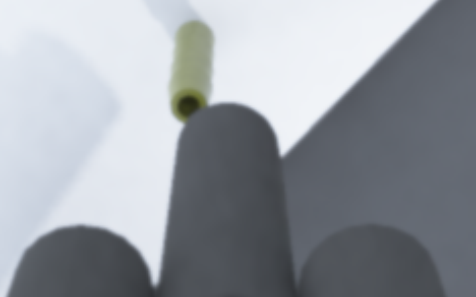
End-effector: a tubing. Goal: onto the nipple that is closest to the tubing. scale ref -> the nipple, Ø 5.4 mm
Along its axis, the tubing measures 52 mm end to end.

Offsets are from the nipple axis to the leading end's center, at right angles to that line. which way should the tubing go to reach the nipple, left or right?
left

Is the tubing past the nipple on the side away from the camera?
Yes

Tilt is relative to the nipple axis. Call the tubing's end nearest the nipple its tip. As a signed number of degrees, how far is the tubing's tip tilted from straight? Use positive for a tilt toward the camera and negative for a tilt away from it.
-2°

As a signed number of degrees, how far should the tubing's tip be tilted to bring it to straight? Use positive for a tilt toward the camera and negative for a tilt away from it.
+2°
